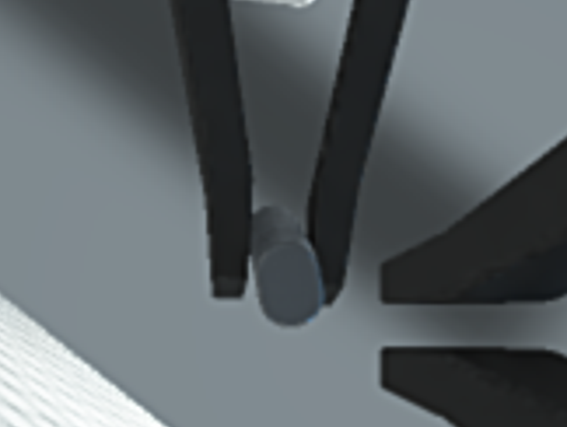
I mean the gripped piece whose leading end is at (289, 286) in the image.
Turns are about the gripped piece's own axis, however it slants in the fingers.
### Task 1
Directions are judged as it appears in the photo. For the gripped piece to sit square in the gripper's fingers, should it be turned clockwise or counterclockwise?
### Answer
clockwise
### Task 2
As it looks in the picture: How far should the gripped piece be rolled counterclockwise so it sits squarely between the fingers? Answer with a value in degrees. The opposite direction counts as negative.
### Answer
-15
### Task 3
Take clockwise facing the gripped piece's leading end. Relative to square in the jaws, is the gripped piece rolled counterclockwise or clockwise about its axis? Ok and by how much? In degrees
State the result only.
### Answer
15° counterclockwise
